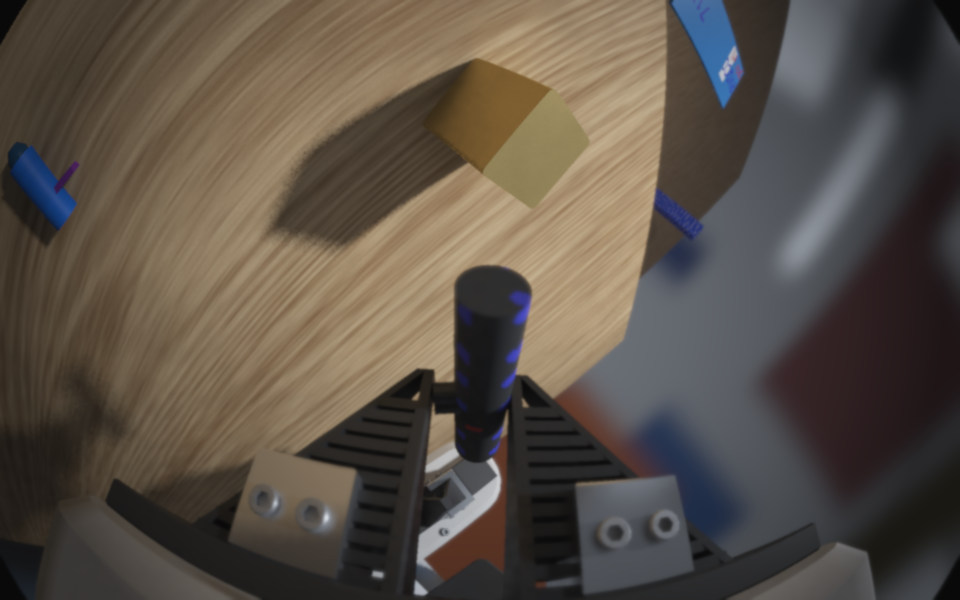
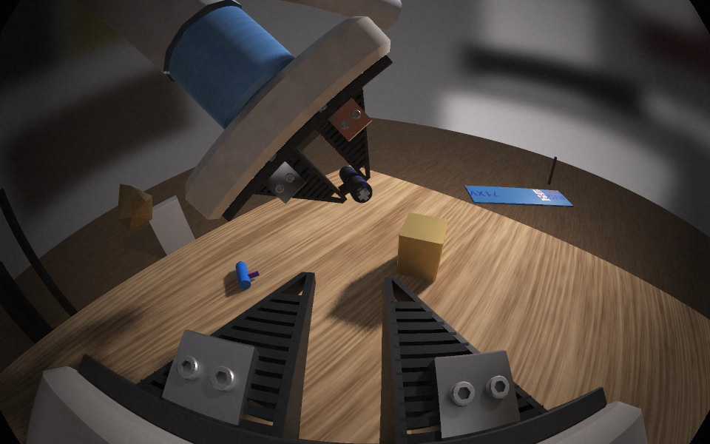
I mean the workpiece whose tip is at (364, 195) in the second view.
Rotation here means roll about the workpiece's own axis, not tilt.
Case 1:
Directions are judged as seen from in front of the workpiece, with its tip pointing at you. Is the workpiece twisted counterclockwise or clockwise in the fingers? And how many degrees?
9 degrees clockwise
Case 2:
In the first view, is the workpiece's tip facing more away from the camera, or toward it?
away
